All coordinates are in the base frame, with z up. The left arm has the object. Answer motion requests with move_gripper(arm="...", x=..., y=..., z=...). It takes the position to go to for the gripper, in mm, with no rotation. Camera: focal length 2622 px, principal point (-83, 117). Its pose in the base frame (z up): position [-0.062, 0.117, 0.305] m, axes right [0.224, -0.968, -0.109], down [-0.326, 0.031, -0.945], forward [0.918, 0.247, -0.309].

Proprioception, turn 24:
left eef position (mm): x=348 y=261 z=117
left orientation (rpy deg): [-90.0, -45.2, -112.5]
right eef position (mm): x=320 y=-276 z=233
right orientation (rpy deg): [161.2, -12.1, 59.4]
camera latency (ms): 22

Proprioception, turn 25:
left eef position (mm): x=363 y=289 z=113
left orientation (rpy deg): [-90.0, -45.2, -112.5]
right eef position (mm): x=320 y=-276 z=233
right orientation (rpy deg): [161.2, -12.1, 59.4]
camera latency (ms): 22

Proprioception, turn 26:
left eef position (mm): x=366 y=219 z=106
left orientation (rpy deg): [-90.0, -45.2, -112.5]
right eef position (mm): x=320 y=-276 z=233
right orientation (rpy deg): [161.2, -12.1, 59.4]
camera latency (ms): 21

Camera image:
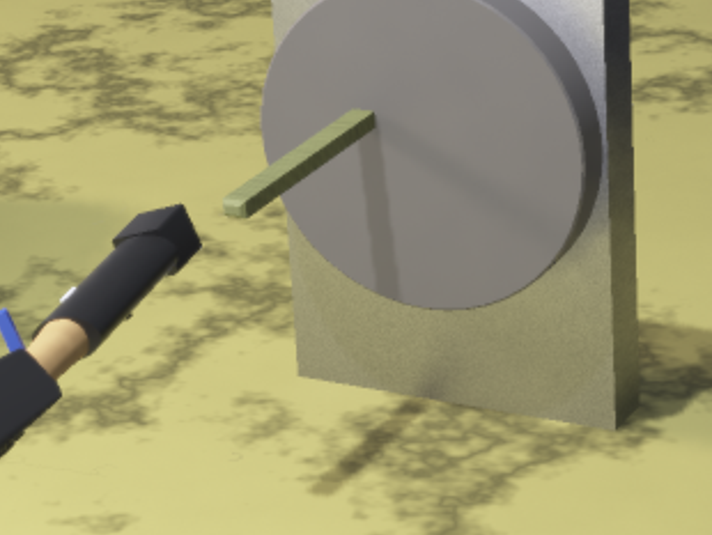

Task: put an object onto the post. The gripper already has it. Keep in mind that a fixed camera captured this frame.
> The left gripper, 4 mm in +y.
move_gripper(arm="left", x=366, y=223, z=106)

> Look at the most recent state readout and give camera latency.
21 ms

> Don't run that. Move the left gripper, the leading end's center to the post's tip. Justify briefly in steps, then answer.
Now at x=366 y=219 z=106
Move by x=22 y=-10 z=-4
x: 366 + 22 = 388
y: 219 - 10 = 209
z: 106 - 4 = 102
Answer: move_gripper(arm="left", x=388, y=209, z=102)
